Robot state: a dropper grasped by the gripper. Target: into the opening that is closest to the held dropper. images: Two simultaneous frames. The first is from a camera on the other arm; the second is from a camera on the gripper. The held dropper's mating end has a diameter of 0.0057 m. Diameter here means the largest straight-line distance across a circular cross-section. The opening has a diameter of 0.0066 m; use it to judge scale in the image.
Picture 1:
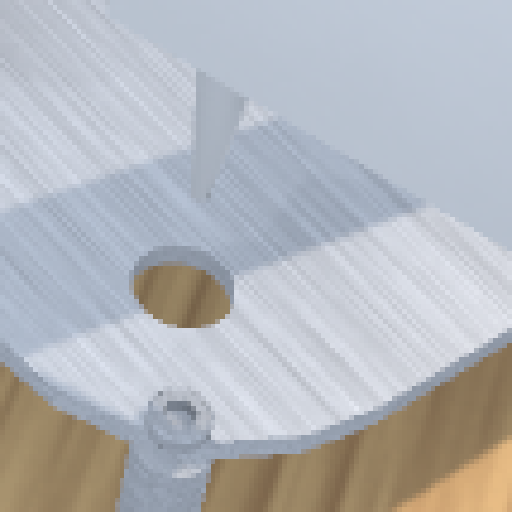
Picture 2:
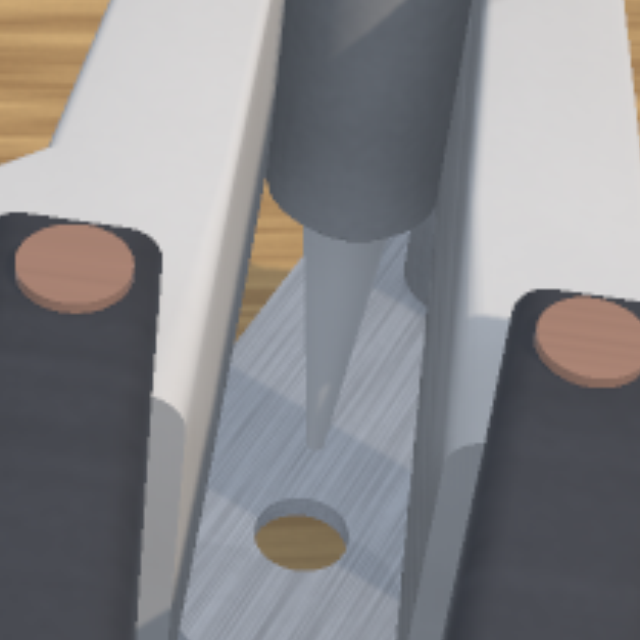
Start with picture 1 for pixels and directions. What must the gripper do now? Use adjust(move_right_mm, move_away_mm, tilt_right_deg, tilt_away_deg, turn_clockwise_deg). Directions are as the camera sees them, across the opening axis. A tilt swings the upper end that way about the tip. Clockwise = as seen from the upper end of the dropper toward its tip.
adjust(0.2, -0.2, 0, 0, 0)
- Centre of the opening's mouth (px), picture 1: x=183, y=286
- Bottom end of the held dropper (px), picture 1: x=200, y=194
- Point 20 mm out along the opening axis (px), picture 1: x=231, y=71
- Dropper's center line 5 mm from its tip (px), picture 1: x=211, y=140
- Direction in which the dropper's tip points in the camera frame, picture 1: [0.00, 0.72, 0.70]
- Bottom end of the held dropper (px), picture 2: x=315, y=444
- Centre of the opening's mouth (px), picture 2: x=301, y=534
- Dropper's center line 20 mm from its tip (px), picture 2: x=347, y=215
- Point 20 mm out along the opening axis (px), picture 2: x=331, y=324
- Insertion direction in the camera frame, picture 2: [-0.14, 0.72, 0.68]
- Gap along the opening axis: 9 mm
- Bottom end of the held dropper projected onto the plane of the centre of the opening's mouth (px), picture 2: x=303, y=531
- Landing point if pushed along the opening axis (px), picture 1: x=180, y=283
